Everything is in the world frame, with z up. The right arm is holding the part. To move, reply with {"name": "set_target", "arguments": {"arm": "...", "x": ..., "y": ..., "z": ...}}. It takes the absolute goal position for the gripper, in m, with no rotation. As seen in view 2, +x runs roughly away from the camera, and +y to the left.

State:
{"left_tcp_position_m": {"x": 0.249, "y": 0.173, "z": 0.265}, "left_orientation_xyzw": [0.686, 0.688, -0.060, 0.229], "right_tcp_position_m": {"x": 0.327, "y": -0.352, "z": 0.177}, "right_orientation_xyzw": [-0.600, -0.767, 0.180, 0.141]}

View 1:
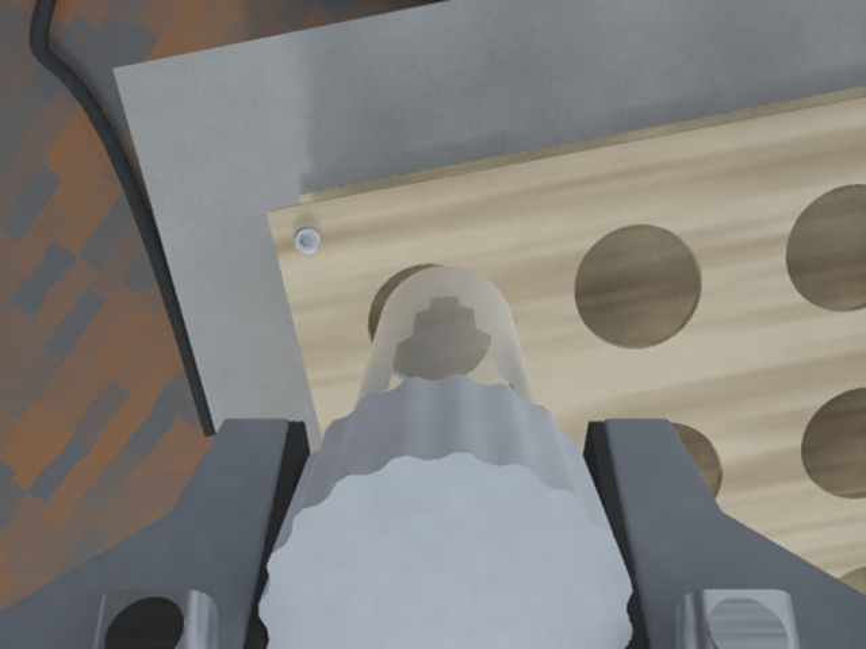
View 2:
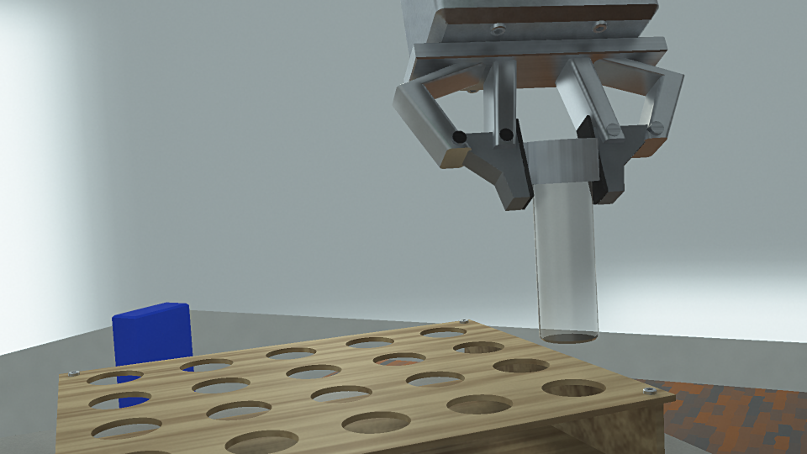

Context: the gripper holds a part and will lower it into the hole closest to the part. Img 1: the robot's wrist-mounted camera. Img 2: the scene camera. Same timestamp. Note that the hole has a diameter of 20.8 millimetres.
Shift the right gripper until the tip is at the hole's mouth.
{"name": "set_target", "arguments": {"arm": "right", "x": 0.332, "y": -0.354, "z": 0.160}}
